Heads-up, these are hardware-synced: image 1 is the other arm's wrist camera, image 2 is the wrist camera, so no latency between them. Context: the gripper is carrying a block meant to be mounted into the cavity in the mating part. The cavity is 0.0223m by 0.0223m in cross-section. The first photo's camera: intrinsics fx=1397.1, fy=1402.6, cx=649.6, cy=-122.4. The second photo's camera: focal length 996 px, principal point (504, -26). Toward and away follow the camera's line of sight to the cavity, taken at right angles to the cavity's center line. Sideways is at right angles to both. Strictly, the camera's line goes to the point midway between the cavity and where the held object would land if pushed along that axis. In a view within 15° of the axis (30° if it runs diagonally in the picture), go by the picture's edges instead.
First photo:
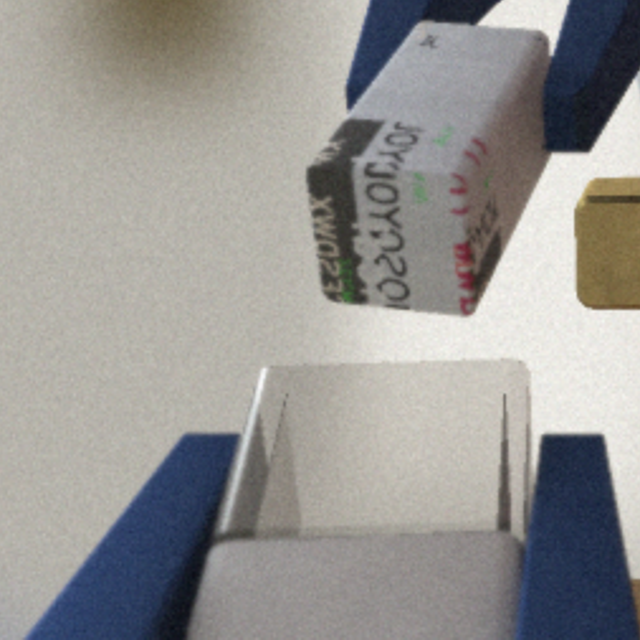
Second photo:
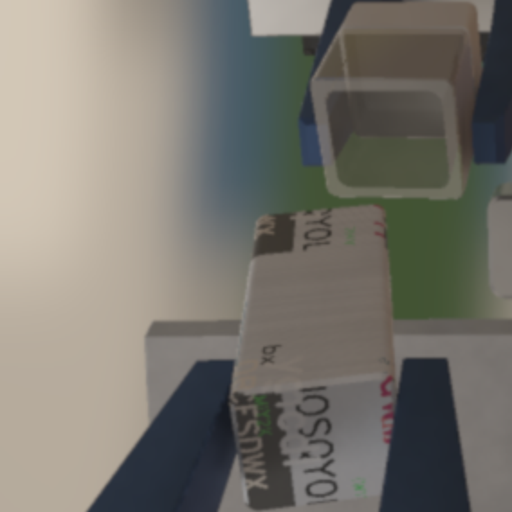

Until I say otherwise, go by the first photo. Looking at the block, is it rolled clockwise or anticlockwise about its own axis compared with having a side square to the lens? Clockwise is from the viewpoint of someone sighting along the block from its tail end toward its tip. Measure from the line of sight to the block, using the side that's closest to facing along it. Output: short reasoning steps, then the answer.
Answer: Across its tip, its midline runs from (316, 236) to (465, 251)
Square to the camera, that would run from (322, 202) to (457, 285)
So it's rolled about 32° clockwise
=> Clockwise
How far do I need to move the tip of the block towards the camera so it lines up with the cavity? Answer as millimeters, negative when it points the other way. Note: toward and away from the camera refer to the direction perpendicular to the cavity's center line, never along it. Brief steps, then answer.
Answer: The first photo: tip at (389, 243), cavity at (401, 458)
The second photo: tip at (325, 260), cavity at (388, 140)
Let g be the gap along the axis, d the offset away from the first photo's camera, and s the offset to the right in the first photo
s ≈ -4.9 mm
In the first photo it looks 24.0 mm out along the axis: 0.74 g - 0.67 d - 0.01 s = 24.0
In the second photo it looks -2.8 mm across the axis (right is positive): -0.55 d + 0.83 s = -2.8
Solving: g = 30.3 mm, d = -2.3 mm
=> -2.3
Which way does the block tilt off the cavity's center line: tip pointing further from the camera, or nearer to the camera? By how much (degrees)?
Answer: Nearer, 1 degree
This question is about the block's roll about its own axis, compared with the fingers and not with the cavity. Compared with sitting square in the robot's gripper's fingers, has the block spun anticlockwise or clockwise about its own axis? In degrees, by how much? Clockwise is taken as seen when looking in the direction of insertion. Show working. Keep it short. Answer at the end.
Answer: Across its tip, its midline runs from (316, 236) to (465, 251)
Square in the fingers, that would run from (316, 237) to (465, 251)
So it's rolled about 1° anticlockwise
=> Anticlockwise, 1 degree
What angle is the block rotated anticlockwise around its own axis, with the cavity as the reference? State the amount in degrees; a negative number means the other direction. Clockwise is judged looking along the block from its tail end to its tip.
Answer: -3
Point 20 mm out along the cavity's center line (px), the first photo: (419, 321)
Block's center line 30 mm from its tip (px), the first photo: (467, 117)
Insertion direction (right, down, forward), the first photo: [0.05, 0.43, -0.90]
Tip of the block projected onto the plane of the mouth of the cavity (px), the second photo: (367, 154)
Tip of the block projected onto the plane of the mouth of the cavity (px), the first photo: (356, 437)
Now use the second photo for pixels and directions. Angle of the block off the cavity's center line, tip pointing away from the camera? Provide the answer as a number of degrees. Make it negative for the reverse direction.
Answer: +9
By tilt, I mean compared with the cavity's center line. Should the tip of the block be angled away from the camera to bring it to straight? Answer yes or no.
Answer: no
